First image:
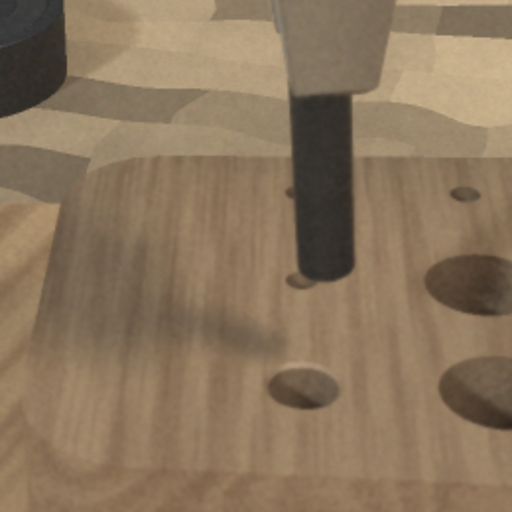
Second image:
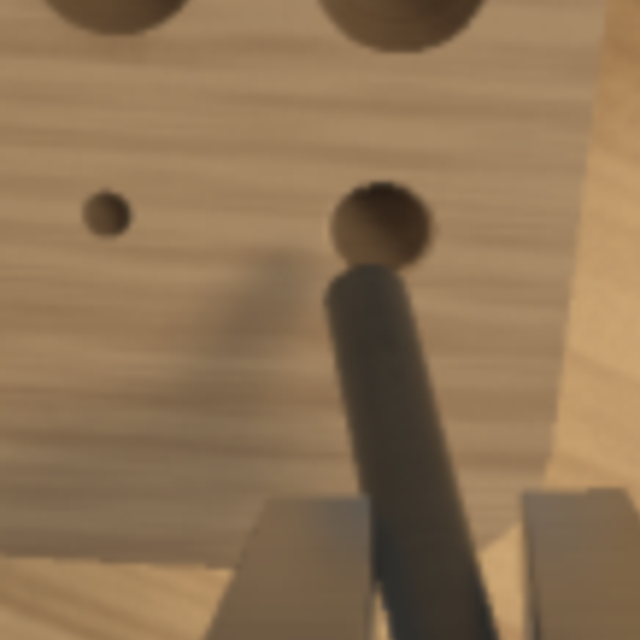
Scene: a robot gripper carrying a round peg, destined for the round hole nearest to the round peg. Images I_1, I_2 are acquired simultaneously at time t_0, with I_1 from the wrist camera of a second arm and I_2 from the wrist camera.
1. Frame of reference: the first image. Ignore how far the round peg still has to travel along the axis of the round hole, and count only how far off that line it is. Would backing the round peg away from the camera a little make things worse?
Yes
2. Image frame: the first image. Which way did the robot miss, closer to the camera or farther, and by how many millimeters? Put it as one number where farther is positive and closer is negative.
+1.4 mm
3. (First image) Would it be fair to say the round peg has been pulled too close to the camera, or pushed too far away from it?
pushed
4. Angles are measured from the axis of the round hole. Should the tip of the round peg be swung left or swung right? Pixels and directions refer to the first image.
It should be swung left.
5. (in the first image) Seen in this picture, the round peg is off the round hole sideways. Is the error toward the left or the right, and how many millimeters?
Toward the right, 1.5 mm
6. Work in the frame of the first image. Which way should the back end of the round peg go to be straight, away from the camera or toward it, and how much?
Away from the camera, 6.4 degrees.
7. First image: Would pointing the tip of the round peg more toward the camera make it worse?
No
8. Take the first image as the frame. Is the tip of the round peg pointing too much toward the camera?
No
